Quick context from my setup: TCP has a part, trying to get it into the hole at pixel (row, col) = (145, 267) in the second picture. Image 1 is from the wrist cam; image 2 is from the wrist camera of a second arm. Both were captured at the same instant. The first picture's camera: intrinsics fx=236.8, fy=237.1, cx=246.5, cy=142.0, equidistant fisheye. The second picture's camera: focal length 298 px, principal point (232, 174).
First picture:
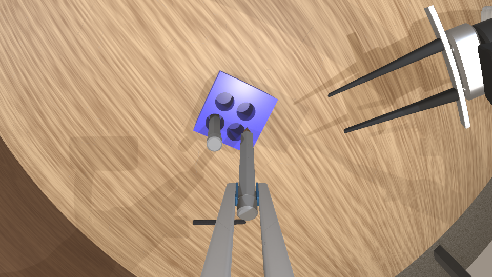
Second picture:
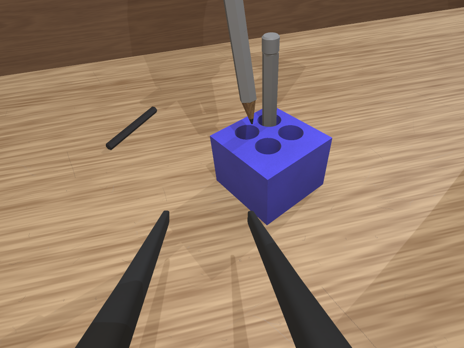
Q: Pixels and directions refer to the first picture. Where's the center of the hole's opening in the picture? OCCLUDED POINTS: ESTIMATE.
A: (246, 111)
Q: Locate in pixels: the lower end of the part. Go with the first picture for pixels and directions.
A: (247, 127)
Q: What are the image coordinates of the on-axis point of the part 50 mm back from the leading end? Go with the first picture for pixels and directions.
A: (247, 159)
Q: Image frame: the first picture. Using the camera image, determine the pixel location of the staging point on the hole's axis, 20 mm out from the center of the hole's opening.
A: (248, 116)
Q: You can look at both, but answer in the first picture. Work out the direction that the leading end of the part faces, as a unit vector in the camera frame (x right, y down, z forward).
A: [0.00, -0.48, 0.87]
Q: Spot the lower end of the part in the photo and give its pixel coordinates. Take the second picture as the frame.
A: (252, 123)
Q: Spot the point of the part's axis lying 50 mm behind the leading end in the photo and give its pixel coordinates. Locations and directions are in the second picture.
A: (239, 42)
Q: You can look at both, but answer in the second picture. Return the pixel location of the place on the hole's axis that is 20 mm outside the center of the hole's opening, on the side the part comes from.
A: (268, 120)
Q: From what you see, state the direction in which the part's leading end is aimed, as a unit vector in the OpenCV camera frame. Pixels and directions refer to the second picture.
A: [0.18, 0.82, 0.54]
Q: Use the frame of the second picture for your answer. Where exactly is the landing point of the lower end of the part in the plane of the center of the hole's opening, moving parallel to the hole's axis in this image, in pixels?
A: (252, 141)
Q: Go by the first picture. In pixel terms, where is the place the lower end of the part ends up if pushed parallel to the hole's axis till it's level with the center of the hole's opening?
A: (245, 123)
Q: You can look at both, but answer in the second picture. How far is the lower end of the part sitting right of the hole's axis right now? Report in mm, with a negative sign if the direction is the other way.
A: -10.3
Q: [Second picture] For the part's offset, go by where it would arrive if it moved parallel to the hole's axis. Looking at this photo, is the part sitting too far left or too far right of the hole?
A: It's sitting too far left.
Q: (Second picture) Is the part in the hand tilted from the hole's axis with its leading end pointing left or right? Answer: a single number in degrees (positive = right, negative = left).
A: 7
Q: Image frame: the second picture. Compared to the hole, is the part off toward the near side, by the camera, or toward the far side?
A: Toward the far side, 5.1 mm.
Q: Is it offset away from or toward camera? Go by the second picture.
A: Away
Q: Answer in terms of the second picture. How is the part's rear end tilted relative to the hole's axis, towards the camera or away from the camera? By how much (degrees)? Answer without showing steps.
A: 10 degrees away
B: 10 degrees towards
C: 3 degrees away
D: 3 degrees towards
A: A
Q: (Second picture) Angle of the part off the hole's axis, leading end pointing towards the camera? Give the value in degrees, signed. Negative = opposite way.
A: 10
